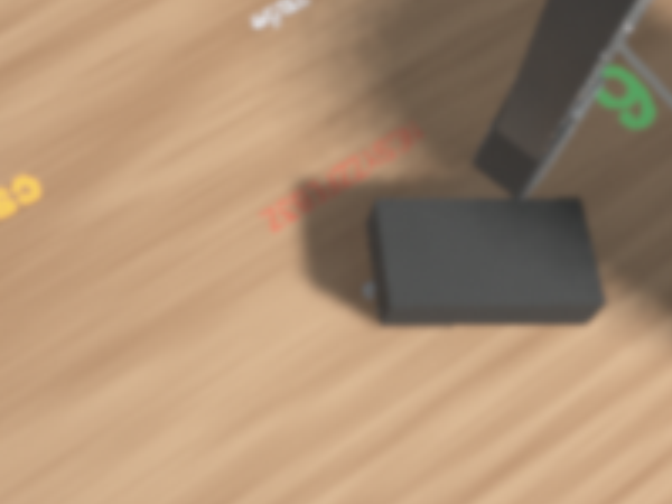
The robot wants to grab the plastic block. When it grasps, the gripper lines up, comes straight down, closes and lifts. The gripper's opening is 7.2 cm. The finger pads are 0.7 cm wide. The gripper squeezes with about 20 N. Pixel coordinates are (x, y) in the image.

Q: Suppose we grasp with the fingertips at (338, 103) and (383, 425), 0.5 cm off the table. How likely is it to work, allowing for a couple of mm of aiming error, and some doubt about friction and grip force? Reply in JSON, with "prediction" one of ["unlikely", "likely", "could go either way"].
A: {"prediction": "could go either way"}
